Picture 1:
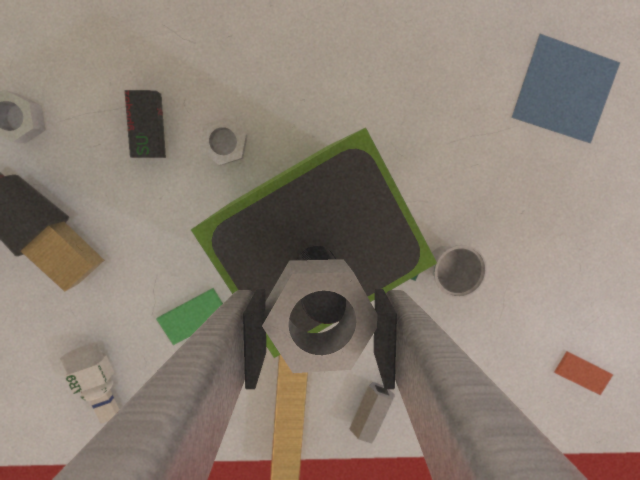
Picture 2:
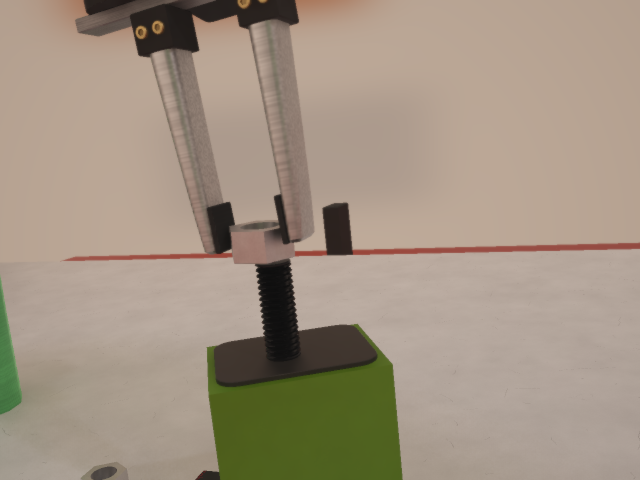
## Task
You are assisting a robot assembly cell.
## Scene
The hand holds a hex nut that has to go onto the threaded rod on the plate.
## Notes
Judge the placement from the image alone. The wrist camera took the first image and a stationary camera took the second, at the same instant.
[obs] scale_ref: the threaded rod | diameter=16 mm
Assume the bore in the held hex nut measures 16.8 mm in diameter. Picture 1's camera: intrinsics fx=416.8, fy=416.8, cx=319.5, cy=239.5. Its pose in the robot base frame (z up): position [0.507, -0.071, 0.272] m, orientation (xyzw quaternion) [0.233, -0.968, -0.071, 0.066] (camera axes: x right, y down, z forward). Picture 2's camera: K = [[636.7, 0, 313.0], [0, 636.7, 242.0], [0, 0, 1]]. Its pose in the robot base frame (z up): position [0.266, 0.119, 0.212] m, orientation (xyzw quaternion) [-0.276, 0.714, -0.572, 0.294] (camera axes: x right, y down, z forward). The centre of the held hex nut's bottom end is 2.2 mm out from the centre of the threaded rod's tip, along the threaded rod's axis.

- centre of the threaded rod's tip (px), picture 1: [328, 298]
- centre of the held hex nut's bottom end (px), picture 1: [316, 304]
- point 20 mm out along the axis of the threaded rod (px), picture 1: [338, 324]
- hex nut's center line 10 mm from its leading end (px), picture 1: [320, 318]
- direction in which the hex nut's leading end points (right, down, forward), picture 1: [-0.12, -0.19, 0.97]
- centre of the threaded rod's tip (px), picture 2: [272, 261]
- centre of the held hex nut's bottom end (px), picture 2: [263, 256]
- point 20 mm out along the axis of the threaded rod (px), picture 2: [267, 215]
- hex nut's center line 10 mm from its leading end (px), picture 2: [260, 234]
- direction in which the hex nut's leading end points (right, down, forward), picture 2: [0.08, 0.98, 0.20]
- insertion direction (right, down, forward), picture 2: [0.10, 0.98, 0.17]
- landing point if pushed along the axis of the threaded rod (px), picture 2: [263, 261]
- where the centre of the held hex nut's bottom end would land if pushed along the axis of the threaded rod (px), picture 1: [315, 302]
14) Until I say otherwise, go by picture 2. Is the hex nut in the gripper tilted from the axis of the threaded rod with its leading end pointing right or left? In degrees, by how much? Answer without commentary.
1° left
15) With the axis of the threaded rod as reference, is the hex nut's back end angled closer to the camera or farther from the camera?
closer
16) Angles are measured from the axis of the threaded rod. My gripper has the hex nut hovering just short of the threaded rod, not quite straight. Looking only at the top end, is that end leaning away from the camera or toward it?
Toward the camera.
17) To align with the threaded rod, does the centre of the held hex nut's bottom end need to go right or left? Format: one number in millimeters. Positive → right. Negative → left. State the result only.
3.8
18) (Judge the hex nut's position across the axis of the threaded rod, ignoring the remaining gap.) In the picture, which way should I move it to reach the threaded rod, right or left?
right
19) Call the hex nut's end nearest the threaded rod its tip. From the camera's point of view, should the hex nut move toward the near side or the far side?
Toward the near side.
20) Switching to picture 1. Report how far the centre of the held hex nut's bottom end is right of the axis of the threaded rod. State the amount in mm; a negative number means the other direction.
-3.9
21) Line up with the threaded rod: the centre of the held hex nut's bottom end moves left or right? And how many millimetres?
3.9 mm right
